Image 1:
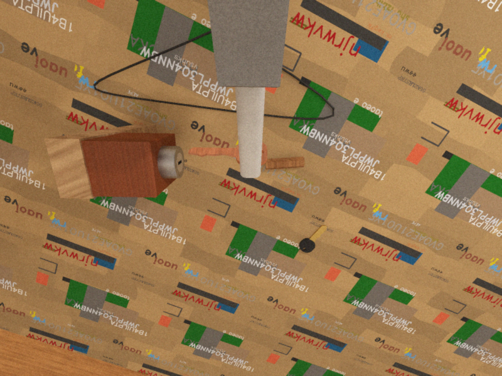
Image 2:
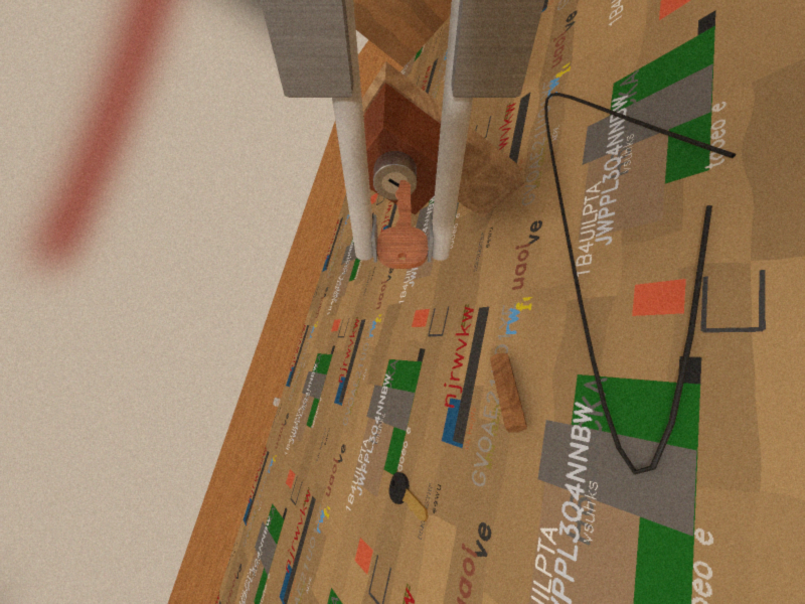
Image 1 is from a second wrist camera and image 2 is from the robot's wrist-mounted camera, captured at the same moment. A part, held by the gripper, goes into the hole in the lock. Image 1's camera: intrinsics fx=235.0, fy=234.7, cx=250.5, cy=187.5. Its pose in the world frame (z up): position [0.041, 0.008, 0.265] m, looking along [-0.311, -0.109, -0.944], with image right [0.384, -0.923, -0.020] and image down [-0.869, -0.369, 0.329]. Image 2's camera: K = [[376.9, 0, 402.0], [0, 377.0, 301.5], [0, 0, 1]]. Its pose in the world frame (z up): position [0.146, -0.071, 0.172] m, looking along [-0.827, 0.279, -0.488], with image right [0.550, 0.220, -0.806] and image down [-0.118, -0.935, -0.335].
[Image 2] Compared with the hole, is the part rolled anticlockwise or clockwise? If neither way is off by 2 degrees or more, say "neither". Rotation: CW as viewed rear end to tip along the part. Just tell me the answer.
anticlockwise
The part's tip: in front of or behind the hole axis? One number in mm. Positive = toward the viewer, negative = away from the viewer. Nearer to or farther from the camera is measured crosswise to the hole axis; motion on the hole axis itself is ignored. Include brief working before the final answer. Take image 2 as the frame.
Image 2: tip at (402, 181), hole at (395, 183)
Image 1: tip at (188, 152), hole at (179, 162)
Let g be the gap along the axis, d the offset away from image 2's camera, and s the offset to the right in image 2
s ≈ 3.9 mm
In image 2 it looks -0.8 mm out along the axis: 0.62 g + 0.79 d - 0.01 s = -0.8
In image 1 it looks 6.2 mm out along the axis: 0.95 g + 0.23 d + 0.2 s = 6.2
Solving: g = 7.3 mm, d = -6.7 mm
=> 6.7
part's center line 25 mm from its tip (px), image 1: (223, 152)
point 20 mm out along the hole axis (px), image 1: (207, 162)
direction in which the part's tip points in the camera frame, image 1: [-1.00, -0.02, 0.01]
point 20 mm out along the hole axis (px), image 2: (394, 209)
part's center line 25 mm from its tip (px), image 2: (402, 216)
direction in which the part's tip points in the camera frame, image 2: [0.00, -0.82, 0.57]
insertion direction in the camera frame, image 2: [0.00, -0.82, 0.57]
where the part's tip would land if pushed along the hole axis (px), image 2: (402, 172)
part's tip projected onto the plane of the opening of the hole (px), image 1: (178, 152)
